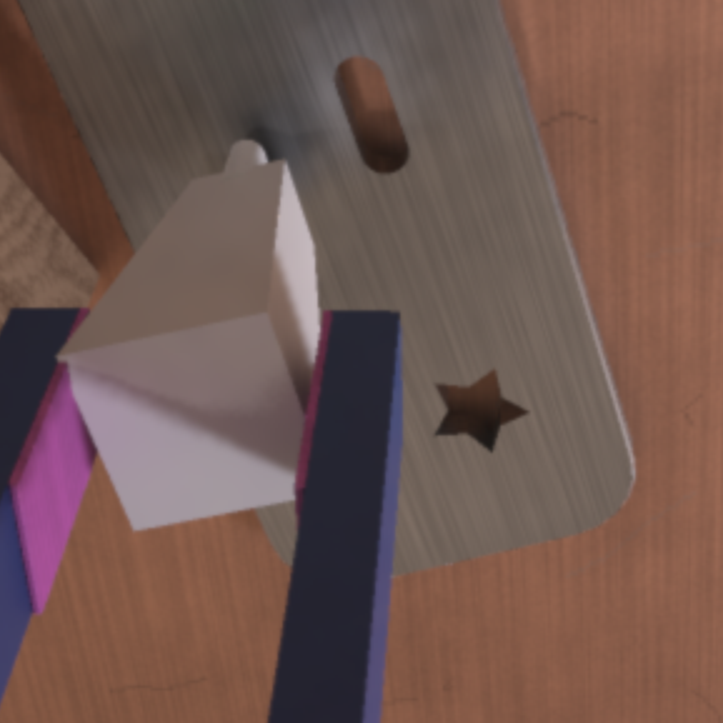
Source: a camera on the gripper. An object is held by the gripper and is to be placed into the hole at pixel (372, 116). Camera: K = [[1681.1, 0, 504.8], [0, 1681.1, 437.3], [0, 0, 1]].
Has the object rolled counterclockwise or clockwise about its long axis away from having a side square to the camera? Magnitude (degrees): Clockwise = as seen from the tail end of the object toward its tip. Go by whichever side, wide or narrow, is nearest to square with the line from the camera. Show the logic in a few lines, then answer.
Across its tip, its midline runs from (244, 192) to (275, 185)
Square to the camera, that would run from (244, 184) to (275, 193)
So it's rolled about 31° counterclockwise
So: 31 degrees counterclockwise
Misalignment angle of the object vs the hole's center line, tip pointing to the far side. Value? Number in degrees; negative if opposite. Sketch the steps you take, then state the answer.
Tip at (260, 188)
30 mm back along its center line: (224, 324)
If it were straight, that would be at (224, 325)
The difference has a component of 0.9 px to the near side
At about 8.87 px/mm, that's 0.9 / 8.87 = 0.1 mm
Its tail end leans asin(0.1 / 30) = 0° that way
So: 0
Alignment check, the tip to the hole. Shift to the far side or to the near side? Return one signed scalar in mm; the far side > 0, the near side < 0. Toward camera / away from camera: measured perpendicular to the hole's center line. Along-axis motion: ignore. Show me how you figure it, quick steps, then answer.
Tip at (260, 188), hole at (372, 116)
Gap along the axis ≈ 4.0 mm
Pushed straight in, it lands at (264, 173)
Its miss has a component of 79.7 px to the far side
Scale that way ≈ 8.19 px/mm
Offset = 79.7 / 8.19 = 9.7 mm
So: -9.7
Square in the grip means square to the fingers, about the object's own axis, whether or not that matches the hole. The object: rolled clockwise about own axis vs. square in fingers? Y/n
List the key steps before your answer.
Across its tip, its midline runs from (244, 192) to (275, 185)
Square in the fingers, that would run from (244, 188) to (276, 188)
So it's rolled about 14° counterclockwise
So: no
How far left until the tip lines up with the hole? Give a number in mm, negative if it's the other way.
-10.4
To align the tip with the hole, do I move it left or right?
right
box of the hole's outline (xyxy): [334, 56, 409, 173]
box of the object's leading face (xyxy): [232, 139, 286, 235]
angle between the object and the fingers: 0 degrees
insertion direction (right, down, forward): [0.00, -0.56, 0.83]
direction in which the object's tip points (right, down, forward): [-0.01, -0.56, 0.83]
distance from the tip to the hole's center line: 14.2 mm
